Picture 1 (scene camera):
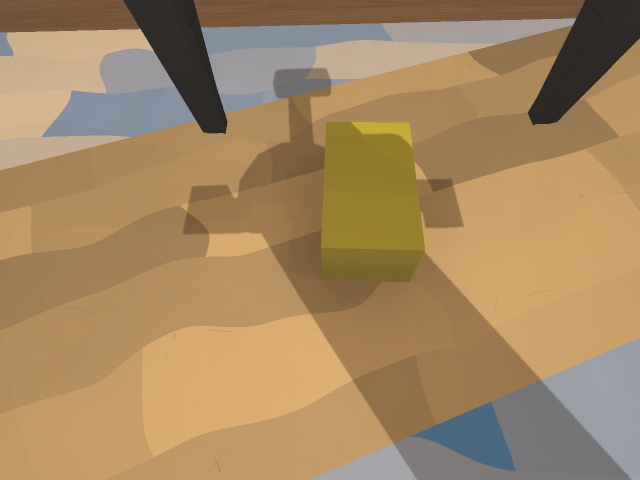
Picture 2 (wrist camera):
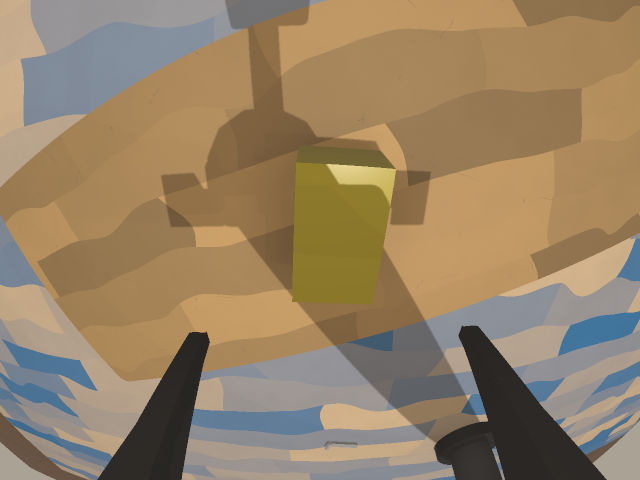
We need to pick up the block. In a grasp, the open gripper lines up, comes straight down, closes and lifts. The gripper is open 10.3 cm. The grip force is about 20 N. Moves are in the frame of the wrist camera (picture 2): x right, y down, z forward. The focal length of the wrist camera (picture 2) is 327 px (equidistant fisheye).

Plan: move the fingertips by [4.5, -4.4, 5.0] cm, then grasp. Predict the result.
A finger hits the block on the way in.

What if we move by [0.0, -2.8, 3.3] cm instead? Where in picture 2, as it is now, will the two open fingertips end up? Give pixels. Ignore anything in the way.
[228, 261] and [435, 259]

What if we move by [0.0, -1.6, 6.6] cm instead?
[244, 279] and [416, 276]

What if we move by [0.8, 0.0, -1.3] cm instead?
[217, 348] and [489, 337]

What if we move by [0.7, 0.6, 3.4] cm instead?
[244, 329] and [445, 323]
